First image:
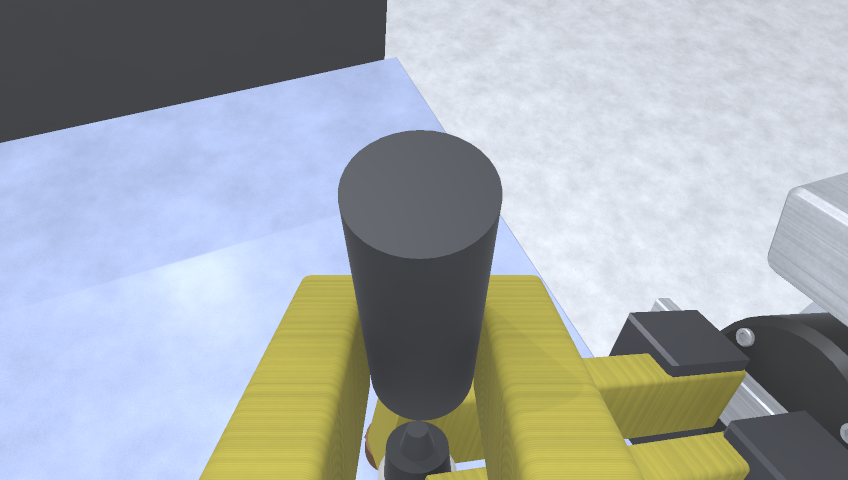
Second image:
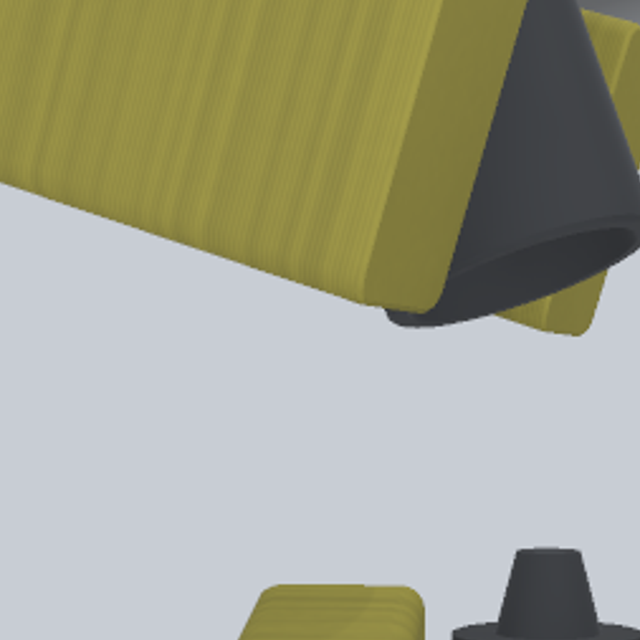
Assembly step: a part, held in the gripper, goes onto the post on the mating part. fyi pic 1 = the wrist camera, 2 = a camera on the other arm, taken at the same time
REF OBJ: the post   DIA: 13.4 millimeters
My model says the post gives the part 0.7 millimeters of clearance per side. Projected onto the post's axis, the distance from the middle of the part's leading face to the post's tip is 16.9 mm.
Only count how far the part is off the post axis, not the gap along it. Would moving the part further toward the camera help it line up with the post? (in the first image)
No

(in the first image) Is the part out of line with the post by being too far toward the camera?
Yes

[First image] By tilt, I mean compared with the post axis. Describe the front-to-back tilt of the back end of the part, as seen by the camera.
Leaning toward the camera

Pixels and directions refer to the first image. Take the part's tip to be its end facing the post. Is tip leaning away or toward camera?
away

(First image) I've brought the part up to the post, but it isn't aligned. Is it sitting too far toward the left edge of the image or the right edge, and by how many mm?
The right edge, 1 mm

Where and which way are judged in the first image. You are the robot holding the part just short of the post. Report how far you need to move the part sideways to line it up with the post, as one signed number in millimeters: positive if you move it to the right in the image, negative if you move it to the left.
-1 mm
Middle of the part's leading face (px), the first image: (422, 370)
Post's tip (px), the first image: (417, 428)
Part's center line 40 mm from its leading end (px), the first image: (420, 235)
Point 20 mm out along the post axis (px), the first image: (416, 351)
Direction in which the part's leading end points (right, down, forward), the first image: [0.00, 0.56, 0.83]
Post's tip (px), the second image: (548, 550)
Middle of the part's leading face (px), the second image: (523, 277)
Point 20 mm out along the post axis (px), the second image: (550, 227)
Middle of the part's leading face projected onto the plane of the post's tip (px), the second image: (522, 551)
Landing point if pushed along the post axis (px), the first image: (422, 434)

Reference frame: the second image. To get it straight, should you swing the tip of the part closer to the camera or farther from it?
farther
